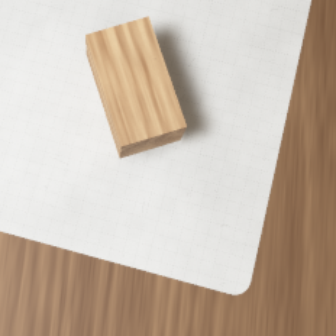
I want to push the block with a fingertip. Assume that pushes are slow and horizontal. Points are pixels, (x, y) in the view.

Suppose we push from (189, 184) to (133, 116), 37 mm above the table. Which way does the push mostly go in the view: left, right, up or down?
up

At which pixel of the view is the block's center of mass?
(133, 88)

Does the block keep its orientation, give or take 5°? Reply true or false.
false
